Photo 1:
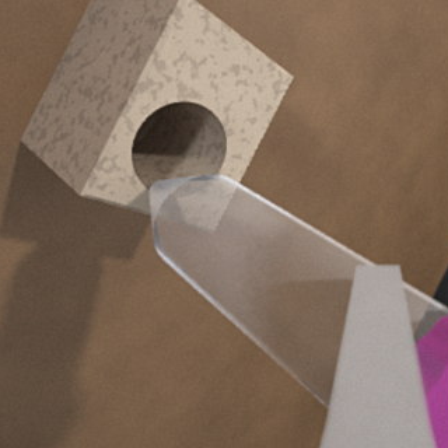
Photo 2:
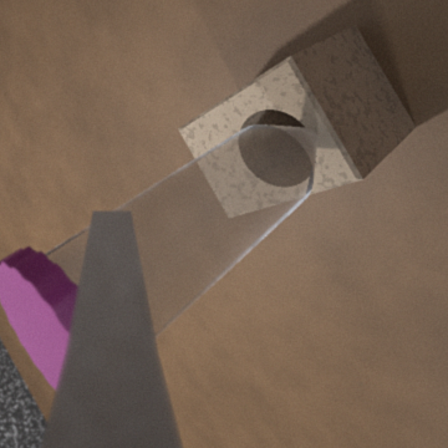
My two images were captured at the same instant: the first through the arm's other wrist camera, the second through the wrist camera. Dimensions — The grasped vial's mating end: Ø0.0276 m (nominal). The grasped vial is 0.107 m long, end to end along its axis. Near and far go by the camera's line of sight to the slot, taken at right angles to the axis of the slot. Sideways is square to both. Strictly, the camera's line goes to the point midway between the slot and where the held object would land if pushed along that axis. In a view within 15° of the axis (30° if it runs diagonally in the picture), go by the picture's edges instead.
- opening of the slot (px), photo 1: (182, 151)
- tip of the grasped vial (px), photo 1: (160, 190)
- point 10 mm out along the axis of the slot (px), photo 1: (200, 162)
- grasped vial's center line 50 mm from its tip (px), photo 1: (260, 264)
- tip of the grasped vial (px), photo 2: (307, 137)
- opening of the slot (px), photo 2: (274, 149)
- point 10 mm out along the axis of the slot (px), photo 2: (259, 160)
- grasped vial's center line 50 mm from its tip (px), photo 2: (217, 206)
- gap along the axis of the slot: 0.2 mm
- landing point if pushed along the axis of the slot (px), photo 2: (307, 137)
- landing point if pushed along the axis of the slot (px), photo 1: (160, 190)
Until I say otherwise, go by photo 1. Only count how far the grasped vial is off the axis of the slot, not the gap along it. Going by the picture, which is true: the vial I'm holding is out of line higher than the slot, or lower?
lower
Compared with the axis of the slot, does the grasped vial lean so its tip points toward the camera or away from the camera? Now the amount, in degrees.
away, 1 degree
